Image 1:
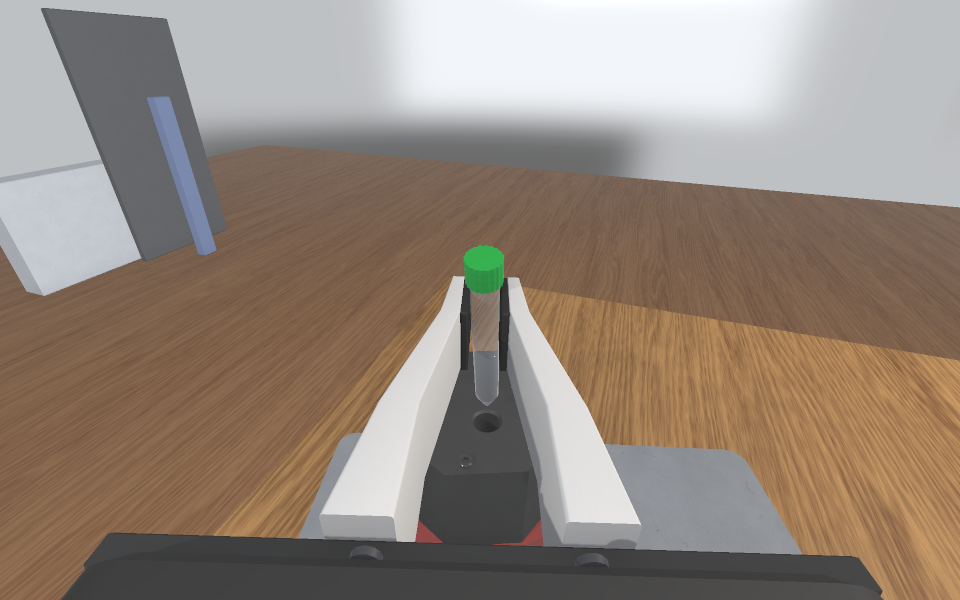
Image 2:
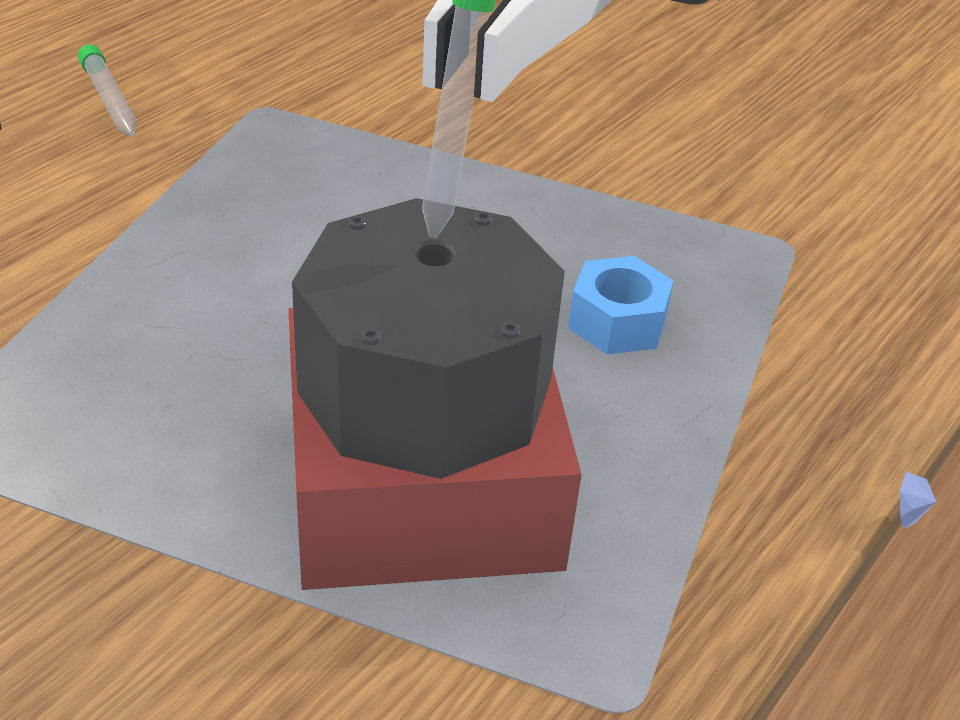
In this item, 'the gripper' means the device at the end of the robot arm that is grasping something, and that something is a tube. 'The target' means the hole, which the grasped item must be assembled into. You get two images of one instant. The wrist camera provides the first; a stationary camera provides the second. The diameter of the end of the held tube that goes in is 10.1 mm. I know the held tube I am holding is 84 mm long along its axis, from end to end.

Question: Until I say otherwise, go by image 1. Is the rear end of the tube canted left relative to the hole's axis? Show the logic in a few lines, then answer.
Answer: Tip at [487, 403]
50 mm back along its center line: [485, 329]
If it were straight, that would be at [490, 307]
The difference has a component of 3.9 px left
At about 2.63 px/mm, that's 3.9 / 2.63 = 1.5 mm
Its rear end leans asin(1.5 / 50) = 2° that way, so its tip points right
Final answer: Yes

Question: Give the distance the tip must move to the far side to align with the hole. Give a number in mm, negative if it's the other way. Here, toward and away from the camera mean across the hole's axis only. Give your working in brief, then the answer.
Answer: Image 1: tip at [487, 403], hole at [486, 420]
Image 2: tip at [433, 236], hole at [434, 252]
Let g be the gap along the axis, d the offset away from image 1's camera, and s the offset to the right in image 1
s ≈ -0.1 mm
In image 1 it looks 7.5 mm out along the axis: 0.71 g + 0.71 d = 7.5
In image 2 it looks 5.2 mm out along the axis: 0.8 g - 0.56 d + 0.21 s = 5.2
Solving: g = 8.2 mm, d = 2.4 mm
Final answer: -2.4

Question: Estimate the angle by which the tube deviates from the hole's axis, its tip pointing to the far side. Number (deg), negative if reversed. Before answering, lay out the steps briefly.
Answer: If it were straight, the tube would be seen about 47° from end-on
It's seen about 32° from end-on
Its rear end leans 47 - 32 = 15° to the near side, so its tip points to the far side
Final answer: 15
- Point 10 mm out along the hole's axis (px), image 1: [487, 404]
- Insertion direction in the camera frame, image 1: [-0.02, 0.87, 0.49]
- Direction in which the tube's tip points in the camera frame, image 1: [0.02, 0.71, 0.70]
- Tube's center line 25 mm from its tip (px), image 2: [445, 163]
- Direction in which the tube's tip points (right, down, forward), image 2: [-0.18, 0.87, 0.45]
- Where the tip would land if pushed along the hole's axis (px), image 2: [432, 257]
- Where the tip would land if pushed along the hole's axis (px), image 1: [486, 416]
